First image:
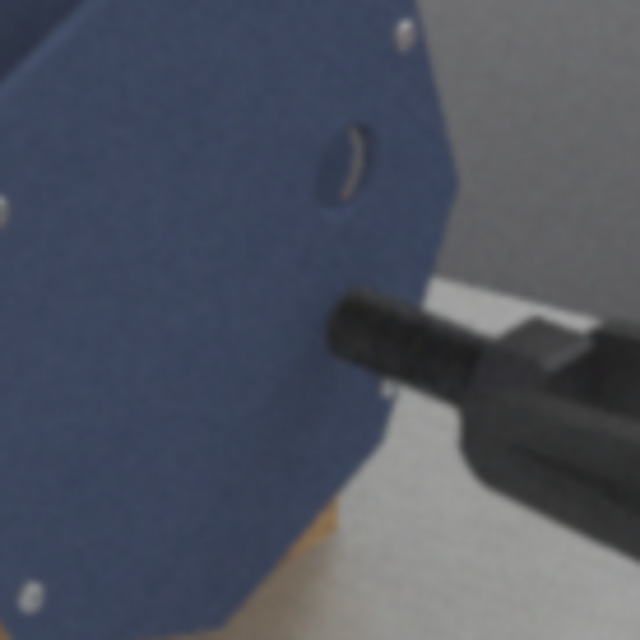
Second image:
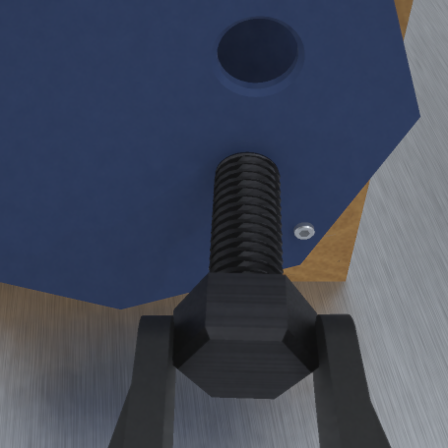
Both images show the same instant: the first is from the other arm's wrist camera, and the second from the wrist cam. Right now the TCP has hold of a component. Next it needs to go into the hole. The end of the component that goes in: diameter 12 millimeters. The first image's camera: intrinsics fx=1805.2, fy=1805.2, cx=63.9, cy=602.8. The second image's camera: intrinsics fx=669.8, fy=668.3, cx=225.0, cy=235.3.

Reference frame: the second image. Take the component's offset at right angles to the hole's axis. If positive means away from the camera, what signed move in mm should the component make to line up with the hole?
-23 mm

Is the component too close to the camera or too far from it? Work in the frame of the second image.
Too far

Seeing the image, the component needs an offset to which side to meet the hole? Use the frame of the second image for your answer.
The right

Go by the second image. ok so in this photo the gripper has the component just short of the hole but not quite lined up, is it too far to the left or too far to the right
too far to the left

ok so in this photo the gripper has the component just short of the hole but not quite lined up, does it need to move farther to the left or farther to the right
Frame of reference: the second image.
farther to the right

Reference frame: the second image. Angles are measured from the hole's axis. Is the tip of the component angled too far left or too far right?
Too far right

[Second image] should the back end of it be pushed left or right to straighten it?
right

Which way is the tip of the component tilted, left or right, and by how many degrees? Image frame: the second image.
Right, 2.3 degrees
